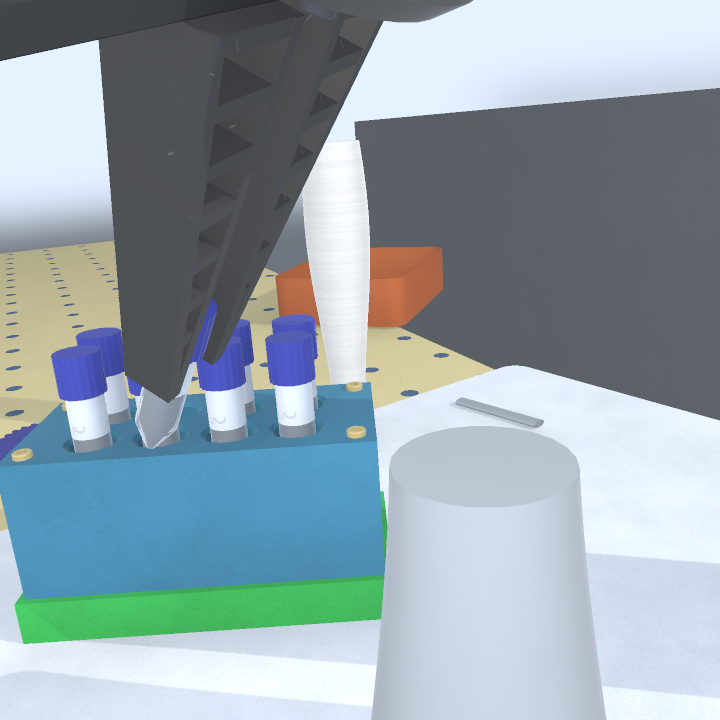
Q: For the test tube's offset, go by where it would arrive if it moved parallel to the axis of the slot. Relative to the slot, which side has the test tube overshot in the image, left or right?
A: Left

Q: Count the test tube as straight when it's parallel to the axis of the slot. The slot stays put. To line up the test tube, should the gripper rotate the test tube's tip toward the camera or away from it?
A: Rotate the tip 30° toward the camera.

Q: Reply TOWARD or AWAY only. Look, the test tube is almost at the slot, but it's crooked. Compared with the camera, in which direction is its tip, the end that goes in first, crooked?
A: AWAY

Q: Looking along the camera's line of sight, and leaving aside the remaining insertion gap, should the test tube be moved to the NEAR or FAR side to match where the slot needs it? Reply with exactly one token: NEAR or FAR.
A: FAR

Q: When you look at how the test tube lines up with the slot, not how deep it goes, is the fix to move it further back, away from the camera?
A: Yes

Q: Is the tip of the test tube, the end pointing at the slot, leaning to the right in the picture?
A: No
